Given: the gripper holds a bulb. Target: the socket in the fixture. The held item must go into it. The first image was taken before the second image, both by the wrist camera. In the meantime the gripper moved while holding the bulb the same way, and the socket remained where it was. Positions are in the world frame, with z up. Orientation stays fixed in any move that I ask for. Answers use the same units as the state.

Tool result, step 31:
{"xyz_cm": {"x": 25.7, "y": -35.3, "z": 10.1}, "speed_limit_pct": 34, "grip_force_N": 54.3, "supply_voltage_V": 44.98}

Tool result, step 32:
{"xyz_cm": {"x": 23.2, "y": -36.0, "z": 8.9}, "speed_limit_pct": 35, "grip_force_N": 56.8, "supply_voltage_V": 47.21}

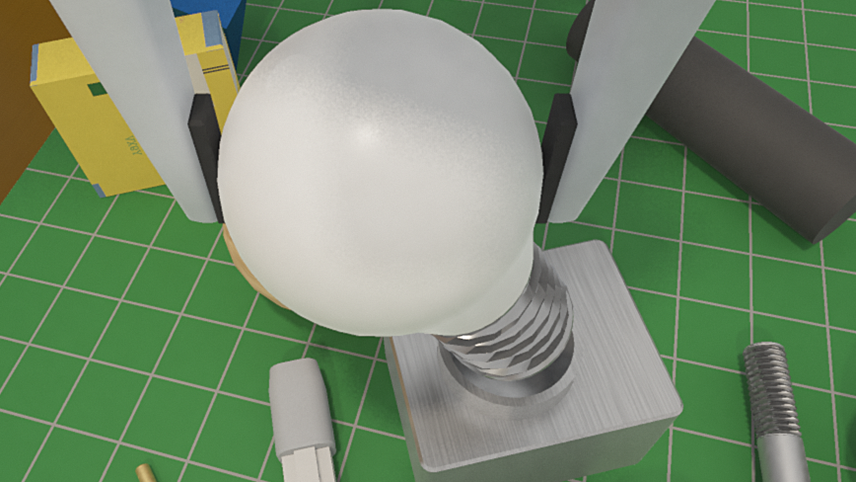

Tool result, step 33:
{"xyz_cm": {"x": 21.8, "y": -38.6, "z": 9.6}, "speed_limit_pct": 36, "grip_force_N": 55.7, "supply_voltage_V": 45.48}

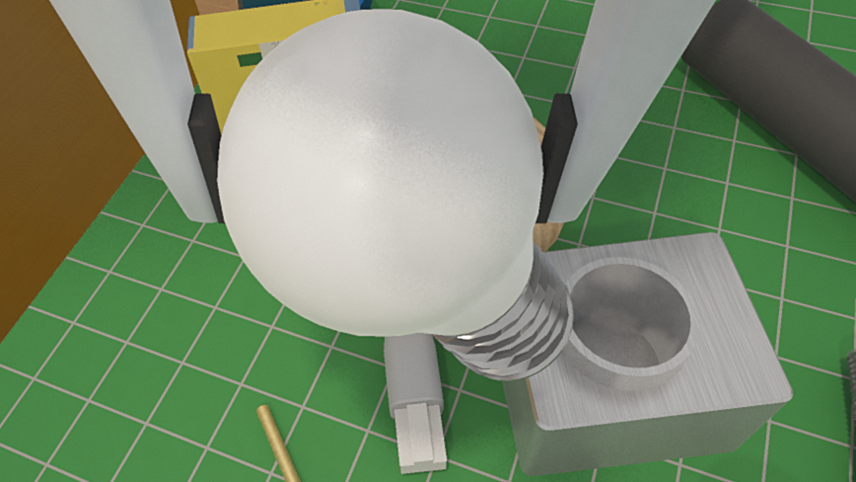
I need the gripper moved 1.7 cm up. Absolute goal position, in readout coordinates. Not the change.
{"x": 21.8, "y": -38.6, "z": 11.3}

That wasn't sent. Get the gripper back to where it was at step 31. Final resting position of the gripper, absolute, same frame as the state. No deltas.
{"x": 25.7, "y": -35.3, "z": 10.1}
